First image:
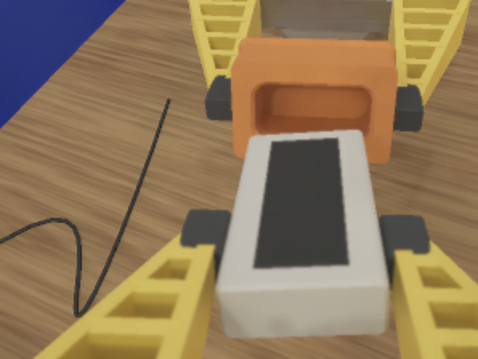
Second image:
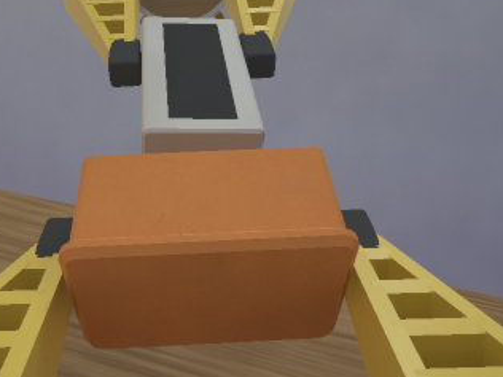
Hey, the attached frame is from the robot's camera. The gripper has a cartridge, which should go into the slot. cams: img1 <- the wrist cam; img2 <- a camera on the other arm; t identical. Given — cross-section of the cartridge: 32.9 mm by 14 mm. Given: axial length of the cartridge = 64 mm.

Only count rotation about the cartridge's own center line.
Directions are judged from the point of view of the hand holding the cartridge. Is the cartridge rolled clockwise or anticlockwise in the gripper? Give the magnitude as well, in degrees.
5 degrees anticlockwise

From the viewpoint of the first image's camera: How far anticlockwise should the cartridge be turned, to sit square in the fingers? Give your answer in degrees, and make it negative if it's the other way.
-5

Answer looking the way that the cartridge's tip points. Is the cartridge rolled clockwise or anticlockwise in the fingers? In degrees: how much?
5 degrees anticlockwise
